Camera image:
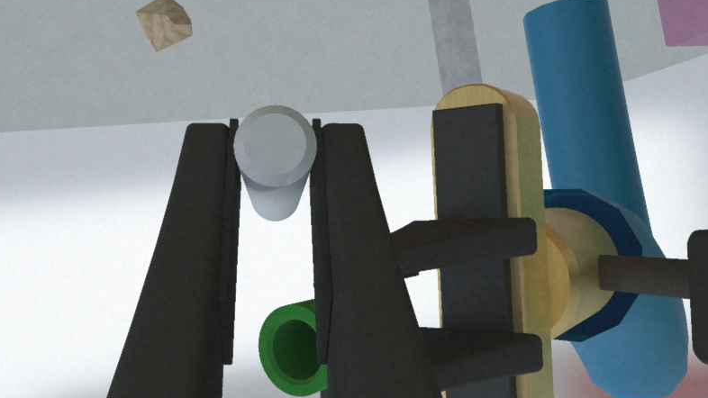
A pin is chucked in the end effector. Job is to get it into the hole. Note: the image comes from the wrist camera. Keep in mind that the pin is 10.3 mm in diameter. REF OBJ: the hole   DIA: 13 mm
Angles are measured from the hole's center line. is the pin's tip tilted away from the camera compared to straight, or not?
yes
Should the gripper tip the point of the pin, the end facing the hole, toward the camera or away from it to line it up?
Toward the camera
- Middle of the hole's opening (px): [294, 350]
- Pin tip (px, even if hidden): [275, 197]
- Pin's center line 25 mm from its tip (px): [275, 183]
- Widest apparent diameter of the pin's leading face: 36 px
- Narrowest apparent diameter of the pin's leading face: 35 px
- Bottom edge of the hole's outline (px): [299, 381]
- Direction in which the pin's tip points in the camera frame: [-0.03, 0.11, 0.99]
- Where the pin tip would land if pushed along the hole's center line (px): [281, 197]
